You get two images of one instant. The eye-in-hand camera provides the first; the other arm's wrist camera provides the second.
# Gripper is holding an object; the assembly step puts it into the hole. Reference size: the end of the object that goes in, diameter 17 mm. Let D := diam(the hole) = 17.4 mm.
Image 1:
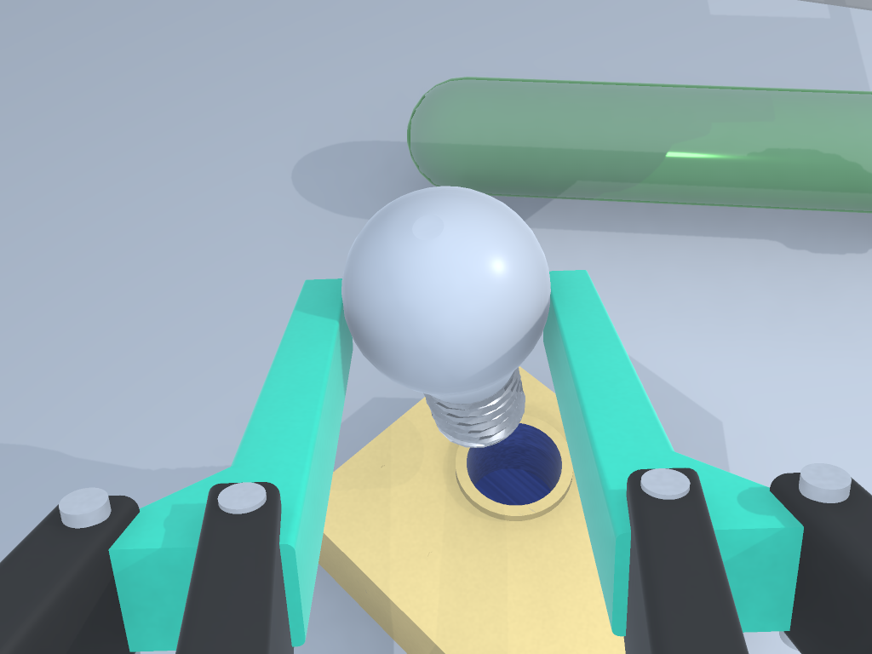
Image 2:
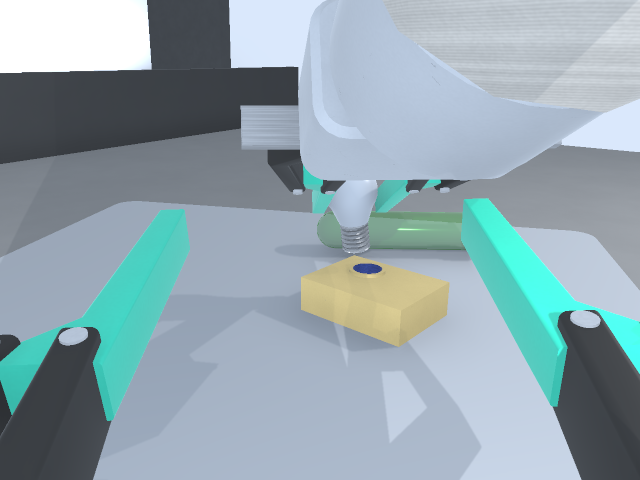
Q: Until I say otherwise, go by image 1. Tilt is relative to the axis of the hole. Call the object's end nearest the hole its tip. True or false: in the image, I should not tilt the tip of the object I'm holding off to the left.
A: False

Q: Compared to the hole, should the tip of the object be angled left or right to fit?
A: Left.

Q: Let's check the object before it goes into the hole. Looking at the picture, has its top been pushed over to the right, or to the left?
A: Left

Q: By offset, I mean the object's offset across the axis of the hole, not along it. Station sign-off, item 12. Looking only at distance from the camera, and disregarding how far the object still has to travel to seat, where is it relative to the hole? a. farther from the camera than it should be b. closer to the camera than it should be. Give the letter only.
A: a

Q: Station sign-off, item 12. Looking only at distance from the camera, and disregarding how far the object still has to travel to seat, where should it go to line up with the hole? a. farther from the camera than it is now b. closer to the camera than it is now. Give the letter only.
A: b

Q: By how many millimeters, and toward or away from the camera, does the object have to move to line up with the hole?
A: 4 mm toward the camera.

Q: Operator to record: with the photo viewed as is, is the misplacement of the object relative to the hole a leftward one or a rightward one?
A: Leftward

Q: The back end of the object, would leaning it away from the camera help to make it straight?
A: Yes

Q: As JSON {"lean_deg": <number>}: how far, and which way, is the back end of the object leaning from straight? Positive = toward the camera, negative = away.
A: {"lean_deg": 6}

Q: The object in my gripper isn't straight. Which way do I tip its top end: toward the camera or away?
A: Away from the camera.
